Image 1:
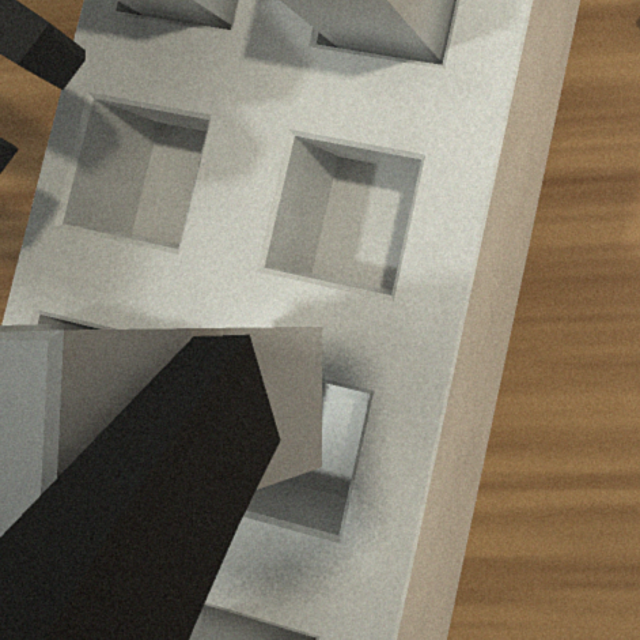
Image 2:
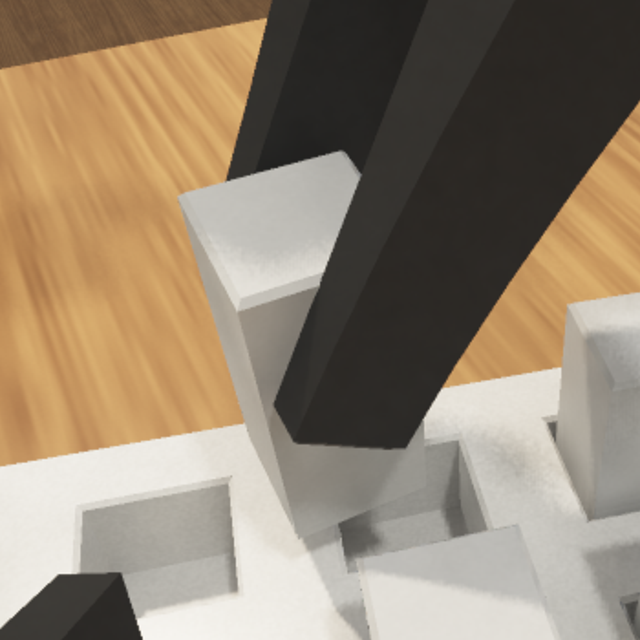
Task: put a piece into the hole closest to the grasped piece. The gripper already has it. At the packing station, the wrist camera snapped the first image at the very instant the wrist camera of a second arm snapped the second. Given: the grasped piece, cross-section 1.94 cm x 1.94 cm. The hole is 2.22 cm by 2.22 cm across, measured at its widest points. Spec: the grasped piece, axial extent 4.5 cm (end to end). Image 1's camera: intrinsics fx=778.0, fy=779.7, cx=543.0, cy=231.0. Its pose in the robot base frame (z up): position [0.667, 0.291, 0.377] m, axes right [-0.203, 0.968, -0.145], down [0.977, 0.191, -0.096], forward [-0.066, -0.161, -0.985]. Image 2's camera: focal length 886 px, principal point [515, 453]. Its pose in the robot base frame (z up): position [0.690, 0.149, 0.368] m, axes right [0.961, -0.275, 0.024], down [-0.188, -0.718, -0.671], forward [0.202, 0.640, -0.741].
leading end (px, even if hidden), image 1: [264, 396]
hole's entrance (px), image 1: [287, 448]
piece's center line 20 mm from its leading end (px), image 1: [165, 411]
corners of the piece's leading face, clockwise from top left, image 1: [213, 335], [320, 332], [319, 460], [210, 458]
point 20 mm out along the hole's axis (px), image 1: [216, 475]
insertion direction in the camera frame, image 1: [0.14, 0.10, 0.98]
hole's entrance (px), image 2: [406, 498]
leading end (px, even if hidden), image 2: [337, 465]
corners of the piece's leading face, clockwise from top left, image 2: [257, 443], [368, 402], [418, 487], [302, 535]
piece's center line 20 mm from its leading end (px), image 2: [321, 375]
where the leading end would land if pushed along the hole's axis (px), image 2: [346, 512]
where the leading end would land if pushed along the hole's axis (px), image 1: [299, 388]
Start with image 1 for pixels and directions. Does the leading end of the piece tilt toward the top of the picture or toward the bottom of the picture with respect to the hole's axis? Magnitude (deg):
2.7° down
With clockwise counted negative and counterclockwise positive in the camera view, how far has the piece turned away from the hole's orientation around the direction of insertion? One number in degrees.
+13.7°
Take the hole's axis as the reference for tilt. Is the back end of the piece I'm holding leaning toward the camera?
No.
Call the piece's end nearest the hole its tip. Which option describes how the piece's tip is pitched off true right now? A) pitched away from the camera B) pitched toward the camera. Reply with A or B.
B
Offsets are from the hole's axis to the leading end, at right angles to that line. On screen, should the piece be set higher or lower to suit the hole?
lower
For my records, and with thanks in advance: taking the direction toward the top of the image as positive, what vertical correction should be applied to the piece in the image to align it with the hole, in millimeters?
-8.5 mm
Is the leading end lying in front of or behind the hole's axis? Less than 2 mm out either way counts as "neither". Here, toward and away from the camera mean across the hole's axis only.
in front
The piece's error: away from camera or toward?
Toward the camera.
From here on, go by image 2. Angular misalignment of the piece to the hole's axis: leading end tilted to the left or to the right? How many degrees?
0.8° left
